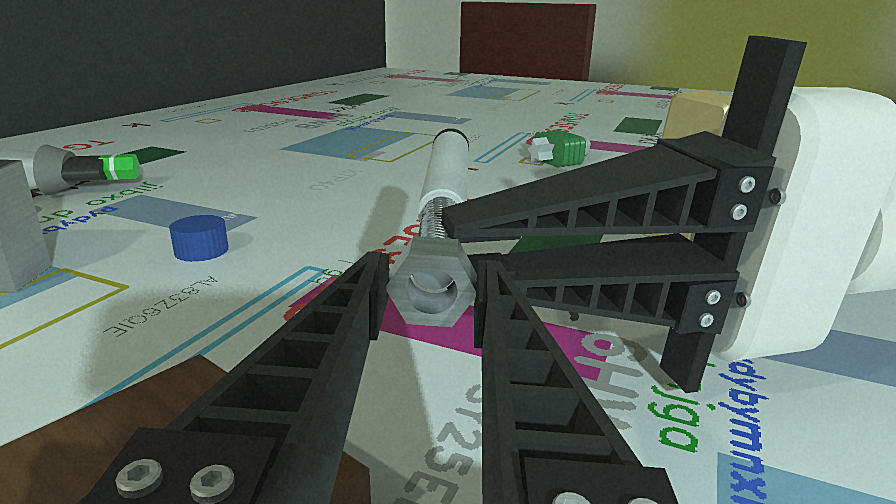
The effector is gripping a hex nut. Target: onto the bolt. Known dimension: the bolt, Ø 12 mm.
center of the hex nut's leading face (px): [433, 271]
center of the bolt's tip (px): [433, 271]
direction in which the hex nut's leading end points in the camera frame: [0.04, -0.43, 0.90]
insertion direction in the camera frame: [0.04, -0.43, 0.90]
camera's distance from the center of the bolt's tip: 14.6 cm
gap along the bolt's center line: 0.2 mm
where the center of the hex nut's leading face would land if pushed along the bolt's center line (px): [433, 271]
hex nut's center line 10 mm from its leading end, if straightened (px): [431, 290]
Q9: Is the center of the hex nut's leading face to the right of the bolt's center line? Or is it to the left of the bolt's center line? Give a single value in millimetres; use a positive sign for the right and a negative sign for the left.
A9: 0.0
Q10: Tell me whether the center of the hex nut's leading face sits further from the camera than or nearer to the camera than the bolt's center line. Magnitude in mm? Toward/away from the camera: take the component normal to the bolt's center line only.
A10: 0.1 mm further
